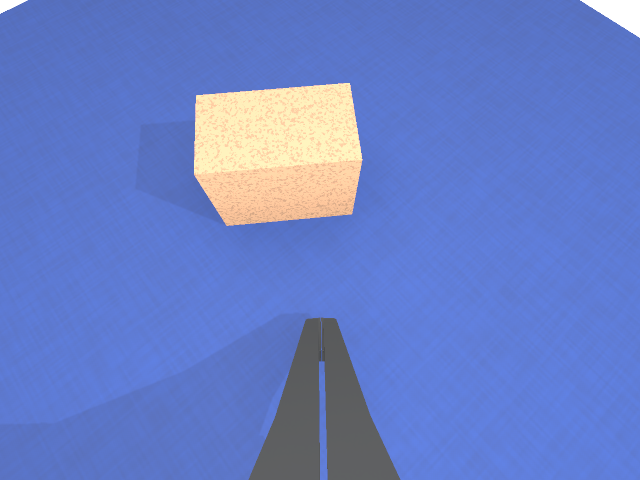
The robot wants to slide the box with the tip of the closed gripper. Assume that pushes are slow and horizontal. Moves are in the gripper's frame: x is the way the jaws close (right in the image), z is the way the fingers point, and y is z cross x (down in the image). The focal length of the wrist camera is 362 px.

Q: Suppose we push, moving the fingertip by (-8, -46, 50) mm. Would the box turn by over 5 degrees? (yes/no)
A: yes
